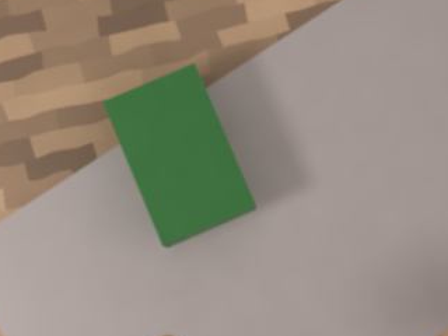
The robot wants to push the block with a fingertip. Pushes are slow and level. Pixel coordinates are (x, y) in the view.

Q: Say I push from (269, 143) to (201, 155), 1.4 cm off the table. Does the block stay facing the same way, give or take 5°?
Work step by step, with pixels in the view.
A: In the view, it goes mostly left.
The center of mass is at (180, 156).
The push's line passes through the center of mass.
Pushing left, through the center of mass, slides it with almost no turn.
Answer: Yes
